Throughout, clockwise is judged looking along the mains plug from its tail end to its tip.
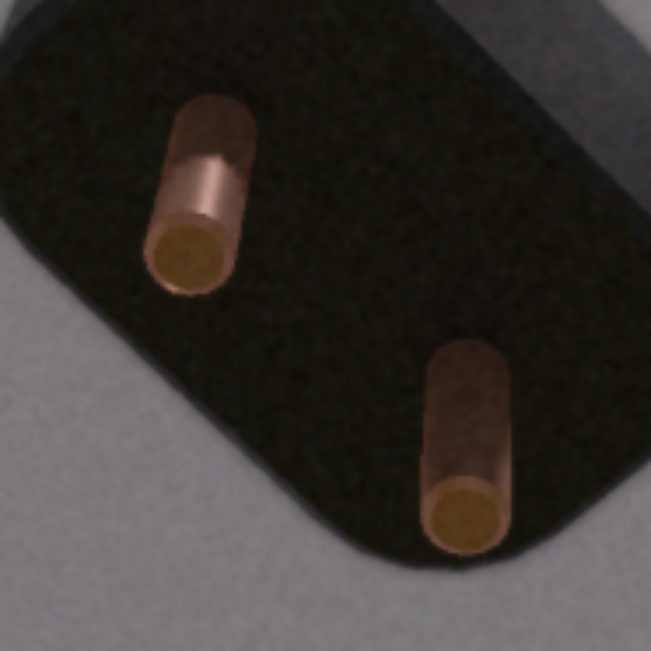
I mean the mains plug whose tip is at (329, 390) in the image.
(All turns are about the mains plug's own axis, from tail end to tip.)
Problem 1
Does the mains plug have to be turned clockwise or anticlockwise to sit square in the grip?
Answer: Anticlockwise
